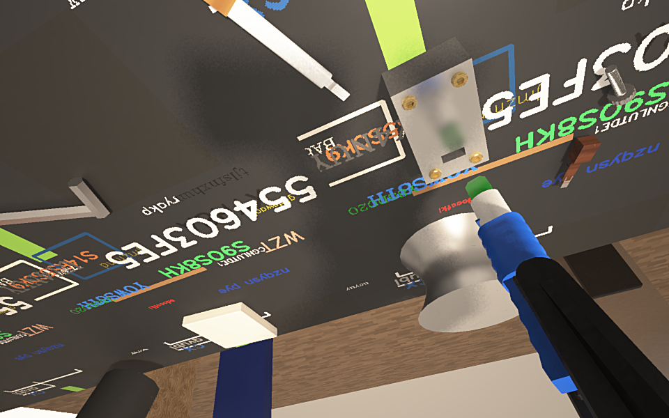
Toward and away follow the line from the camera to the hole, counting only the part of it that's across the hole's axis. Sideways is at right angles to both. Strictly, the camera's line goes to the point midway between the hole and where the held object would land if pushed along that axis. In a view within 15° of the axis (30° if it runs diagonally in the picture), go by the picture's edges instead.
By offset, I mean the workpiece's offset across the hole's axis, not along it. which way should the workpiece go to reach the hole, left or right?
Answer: left
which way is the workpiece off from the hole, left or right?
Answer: right
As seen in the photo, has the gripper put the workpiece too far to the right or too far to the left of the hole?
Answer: It has put it too far to the right.
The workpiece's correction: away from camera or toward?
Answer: Toward the camera.
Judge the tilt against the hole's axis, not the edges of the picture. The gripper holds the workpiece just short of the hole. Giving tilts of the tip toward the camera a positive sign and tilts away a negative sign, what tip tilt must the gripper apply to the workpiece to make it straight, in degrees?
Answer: +19°
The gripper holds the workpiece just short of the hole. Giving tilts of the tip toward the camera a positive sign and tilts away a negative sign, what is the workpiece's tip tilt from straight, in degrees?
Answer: -19°
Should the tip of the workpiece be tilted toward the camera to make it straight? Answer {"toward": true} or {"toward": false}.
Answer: {"toward": true}
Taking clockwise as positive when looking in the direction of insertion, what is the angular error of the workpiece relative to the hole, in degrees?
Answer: -14°
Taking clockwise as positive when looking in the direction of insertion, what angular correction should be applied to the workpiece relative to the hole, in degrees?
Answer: 14°
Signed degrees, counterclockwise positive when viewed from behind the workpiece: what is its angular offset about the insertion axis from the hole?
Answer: +14
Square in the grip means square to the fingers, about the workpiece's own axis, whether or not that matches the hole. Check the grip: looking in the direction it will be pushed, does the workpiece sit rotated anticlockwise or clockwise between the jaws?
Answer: It sits rotated anticlockwise between the jaws.
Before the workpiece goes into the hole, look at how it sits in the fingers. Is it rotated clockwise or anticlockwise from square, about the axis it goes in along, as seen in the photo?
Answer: It's rotated anticlockwise from square.
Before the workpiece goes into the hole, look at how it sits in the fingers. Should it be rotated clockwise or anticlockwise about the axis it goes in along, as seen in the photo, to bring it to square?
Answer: It should be rotated clockwise.
